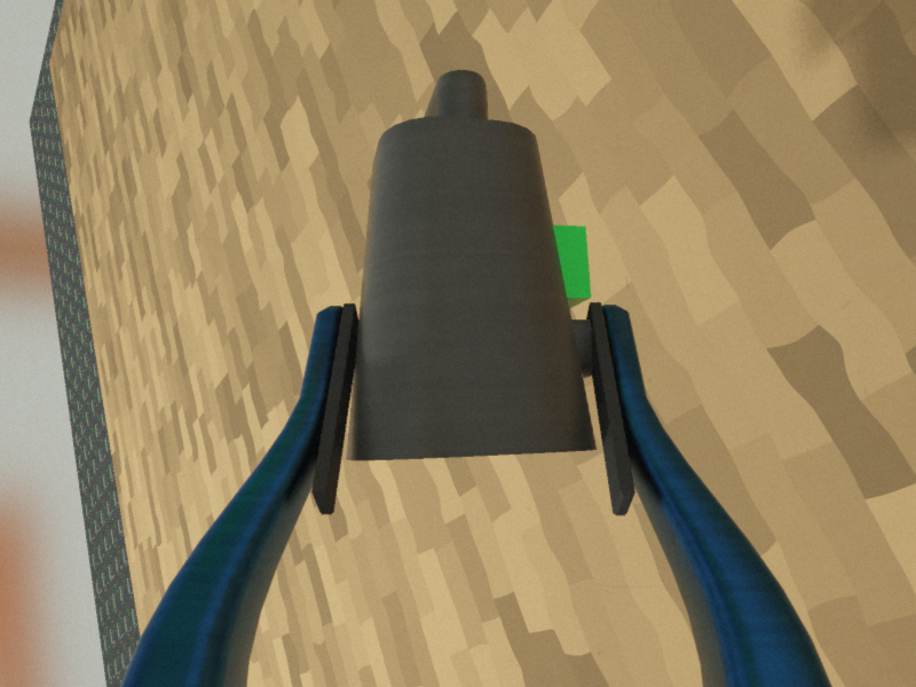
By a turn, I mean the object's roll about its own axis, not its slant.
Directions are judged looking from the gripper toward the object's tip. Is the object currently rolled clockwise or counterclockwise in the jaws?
clockwise
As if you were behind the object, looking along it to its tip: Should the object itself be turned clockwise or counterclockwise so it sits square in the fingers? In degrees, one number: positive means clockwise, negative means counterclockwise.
-15
